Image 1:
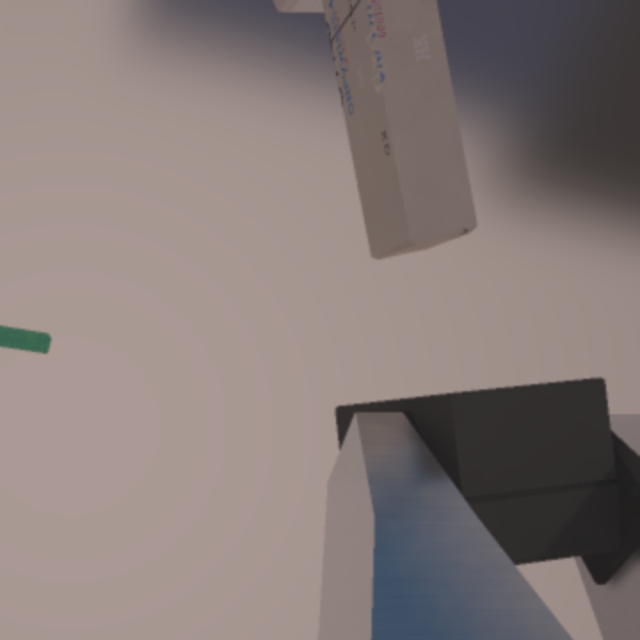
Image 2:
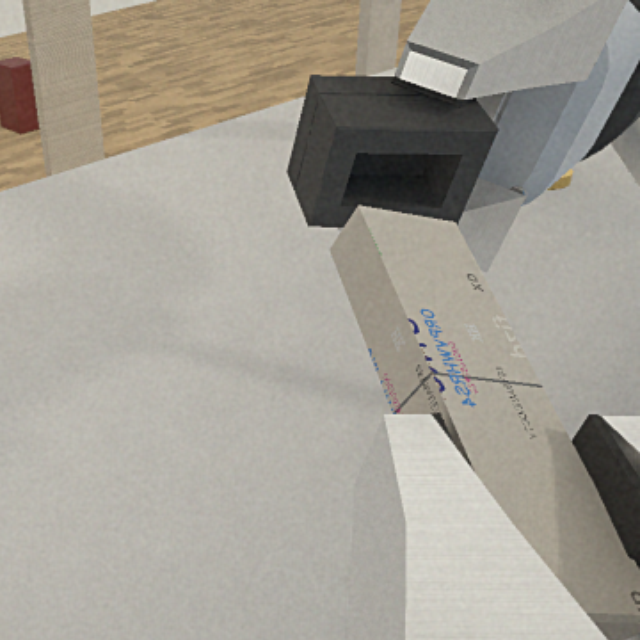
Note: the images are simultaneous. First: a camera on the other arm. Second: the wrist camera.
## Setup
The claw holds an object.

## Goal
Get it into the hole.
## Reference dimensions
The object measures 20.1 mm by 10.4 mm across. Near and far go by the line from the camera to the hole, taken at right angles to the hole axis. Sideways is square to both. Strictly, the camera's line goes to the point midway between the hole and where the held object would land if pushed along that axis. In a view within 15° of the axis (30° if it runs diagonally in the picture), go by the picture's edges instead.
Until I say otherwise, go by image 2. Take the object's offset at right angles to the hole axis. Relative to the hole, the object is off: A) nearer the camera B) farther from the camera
A
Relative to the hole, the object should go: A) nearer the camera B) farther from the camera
B
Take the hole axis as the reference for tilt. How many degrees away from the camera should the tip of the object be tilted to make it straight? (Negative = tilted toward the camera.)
7.3°
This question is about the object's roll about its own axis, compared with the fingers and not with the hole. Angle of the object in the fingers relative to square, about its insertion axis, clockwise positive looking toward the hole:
+12.9°
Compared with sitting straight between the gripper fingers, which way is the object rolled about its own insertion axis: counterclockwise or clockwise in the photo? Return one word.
clockwise
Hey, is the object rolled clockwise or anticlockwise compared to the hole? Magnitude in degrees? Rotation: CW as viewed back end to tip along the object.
clockwise, 12.6 degrees
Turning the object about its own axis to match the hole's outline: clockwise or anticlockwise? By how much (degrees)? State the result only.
anticlockwise, 12.6 degrees
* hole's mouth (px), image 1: [454, 393]
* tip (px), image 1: [421, 247]
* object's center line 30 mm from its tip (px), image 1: [387, 68]
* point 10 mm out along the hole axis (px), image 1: [447, 328]
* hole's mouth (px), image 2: [400, 181]
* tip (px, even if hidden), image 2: [390, 232]
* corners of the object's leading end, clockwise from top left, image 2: [358, 206], [447, 222], [419, 257], [334, 243]
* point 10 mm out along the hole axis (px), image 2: [415, 207]
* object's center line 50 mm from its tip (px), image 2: [493, 458]
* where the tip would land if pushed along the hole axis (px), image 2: [354, 162]
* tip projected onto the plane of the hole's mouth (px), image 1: [437, 395]
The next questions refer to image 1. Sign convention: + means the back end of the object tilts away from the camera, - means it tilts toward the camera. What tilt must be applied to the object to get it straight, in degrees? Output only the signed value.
+6.4
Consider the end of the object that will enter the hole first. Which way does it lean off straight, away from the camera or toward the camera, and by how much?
Away from the camera, 6.4°
